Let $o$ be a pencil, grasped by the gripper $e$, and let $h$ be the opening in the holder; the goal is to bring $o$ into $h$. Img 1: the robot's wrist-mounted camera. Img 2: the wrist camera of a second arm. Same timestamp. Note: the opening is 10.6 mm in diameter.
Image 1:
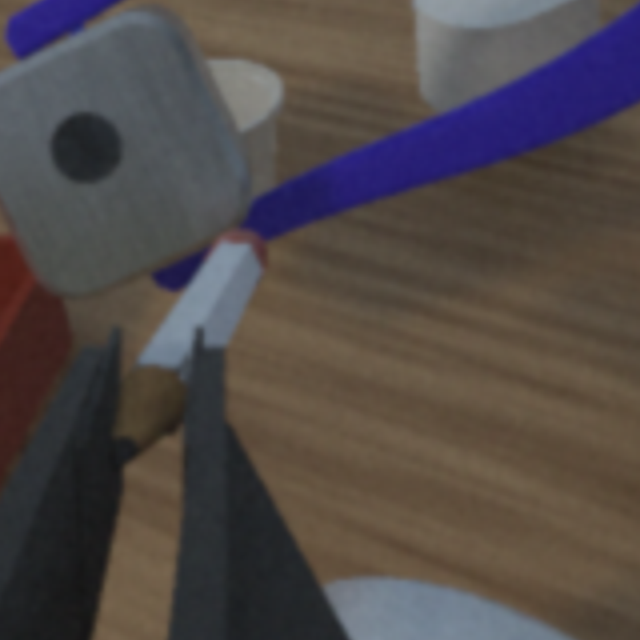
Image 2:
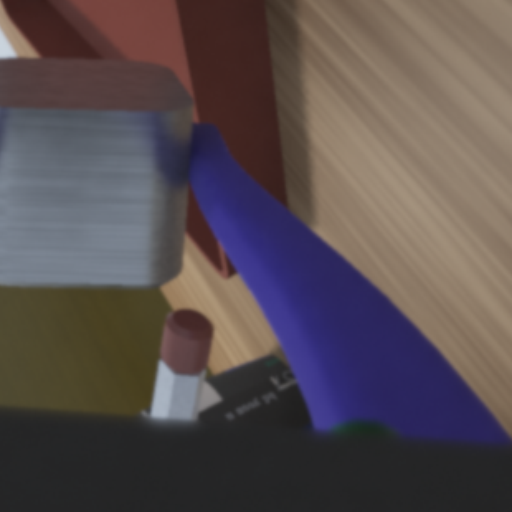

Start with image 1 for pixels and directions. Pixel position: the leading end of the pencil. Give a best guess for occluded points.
[241, 255]

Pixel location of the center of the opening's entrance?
[86, 148]

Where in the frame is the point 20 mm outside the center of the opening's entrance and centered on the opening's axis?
[69, 169]

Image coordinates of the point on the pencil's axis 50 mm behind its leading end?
[183, 351]

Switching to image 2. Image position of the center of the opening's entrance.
[55, 238]

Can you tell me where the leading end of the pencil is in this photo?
[190, 319]

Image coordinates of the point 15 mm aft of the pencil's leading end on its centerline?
[178, 392]

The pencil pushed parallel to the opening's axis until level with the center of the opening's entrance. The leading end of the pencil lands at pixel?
[193, 279]

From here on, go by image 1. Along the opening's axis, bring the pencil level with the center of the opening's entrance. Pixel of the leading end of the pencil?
[241, 244]

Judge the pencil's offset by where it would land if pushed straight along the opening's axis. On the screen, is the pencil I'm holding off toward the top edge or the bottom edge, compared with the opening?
bottom

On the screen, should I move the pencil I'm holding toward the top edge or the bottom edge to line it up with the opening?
top

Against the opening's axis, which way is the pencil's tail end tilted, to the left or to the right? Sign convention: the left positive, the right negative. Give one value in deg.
7

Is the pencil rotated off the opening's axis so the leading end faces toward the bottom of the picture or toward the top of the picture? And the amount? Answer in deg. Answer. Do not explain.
0 degrees

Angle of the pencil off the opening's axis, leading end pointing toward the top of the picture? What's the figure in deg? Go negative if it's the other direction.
0

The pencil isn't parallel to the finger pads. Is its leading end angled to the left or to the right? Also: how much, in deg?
right, 7 degrees

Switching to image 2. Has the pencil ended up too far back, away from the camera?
No

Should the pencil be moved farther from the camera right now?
Yes
